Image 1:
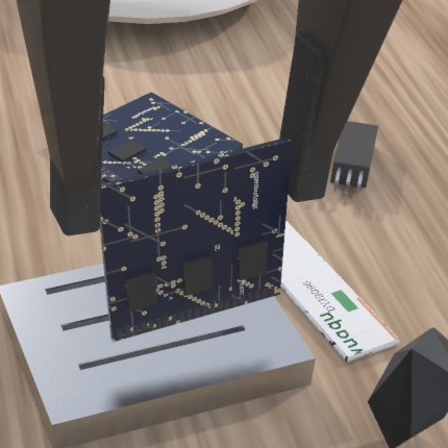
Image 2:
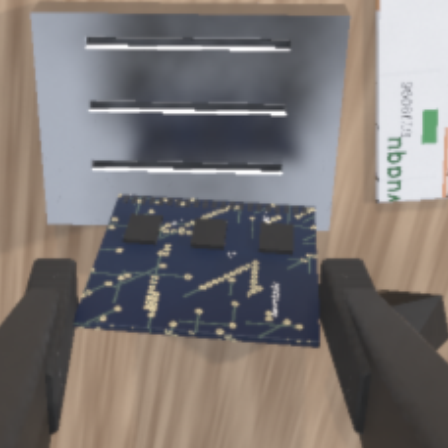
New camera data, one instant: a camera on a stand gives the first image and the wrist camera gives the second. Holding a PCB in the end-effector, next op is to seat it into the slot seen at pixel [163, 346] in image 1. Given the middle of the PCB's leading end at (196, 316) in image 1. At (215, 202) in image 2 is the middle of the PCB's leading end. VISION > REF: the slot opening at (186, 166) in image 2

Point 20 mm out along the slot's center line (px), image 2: (182, 206)

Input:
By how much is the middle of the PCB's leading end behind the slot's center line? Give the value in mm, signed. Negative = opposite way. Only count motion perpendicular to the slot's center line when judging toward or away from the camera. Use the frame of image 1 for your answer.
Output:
-0.5

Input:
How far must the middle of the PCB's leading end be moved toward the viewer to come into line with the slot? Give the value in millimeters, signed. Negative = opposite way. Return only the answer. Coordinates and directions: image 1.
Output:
-0.5
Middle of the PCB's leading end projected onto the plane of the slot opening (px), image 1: (194, 349)
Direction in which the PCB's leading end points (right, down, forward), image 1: [0.04, 0.66, 0.75]

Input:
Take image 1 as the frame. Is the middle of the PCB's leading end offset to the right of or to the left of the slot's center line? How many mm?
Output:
Right, 8.0 mm

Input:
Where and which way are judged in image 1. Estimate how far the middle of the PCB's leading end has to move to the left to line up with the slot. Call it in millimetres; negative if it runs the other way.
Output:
+8.0
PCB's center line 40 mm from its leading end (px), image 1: (195, 188)
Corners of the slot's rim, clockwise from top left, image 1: (78, 363), (242, 324), (245, 329), (80, 369)
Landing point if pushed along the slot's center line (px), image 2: (216, 180)
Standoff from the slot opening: 11.3 mm
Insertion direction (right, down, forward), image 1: [-0.01, 0.70, 0.71]
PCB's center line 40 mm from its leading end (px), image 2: (198, 310)

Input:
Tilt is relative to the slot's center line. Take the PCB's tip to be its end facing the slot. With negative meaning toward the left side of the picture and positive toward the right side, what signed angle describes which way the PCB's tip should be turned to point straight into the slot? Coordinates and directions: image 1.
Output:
-3°
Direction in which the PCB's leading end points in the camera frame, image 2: [0.14, -0.50, 0.86]

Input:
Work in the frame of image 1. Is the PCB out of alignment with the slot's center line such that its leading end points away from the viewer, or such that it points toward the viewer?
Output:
Away
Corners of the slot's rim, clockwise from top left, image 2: (92, 160), (281, 165), (280, 172), (92, 168)
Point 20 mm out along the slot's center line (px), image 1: (165, 286)
